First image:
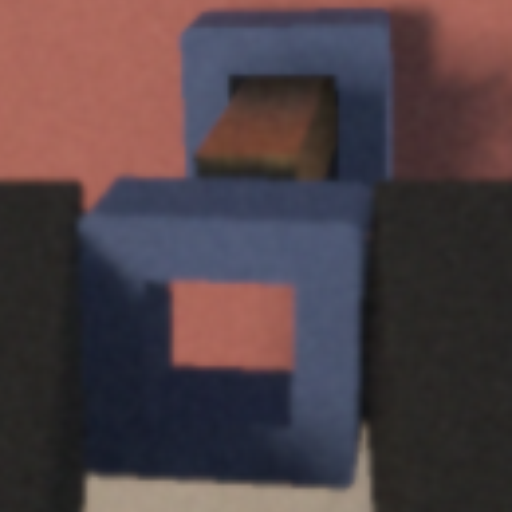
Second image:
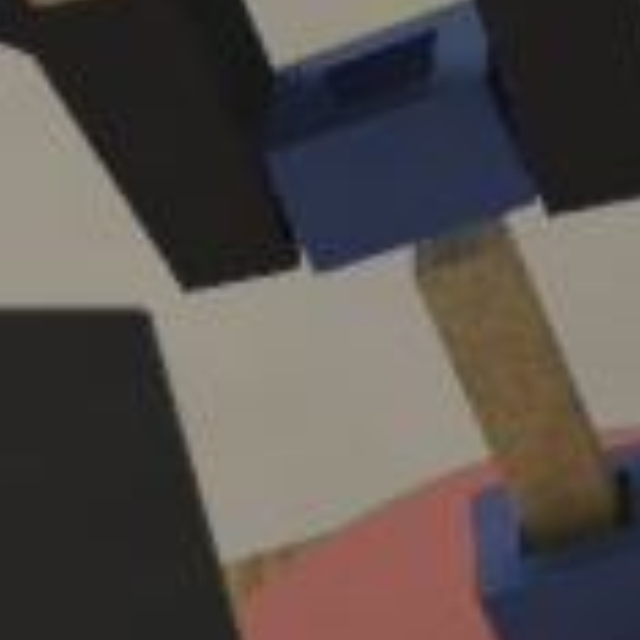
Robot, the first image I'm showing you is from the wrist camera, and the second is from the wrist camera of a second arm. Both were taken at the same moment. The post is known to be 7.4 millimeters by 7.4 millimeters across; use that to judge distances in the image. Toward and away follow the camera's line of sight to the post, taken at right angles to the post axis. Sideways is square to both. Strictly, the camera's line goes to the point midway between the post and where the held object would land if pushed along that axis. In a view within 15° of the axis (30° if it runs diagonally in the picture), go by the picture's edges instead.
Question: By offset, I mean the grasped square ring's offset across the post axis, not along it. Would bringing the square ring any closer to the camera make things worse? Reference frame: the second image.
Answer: Yes
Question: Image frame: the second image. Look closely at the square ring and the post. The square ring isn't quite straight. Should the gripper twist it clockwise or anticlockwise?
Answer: anticlockwise
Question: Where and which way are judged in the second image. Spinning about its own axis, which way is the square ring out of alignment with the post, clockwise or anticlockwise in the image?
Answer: It's out clockwise.
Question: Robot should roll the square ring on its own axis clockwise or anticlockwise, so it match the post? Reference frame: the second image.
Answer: anticlockwise
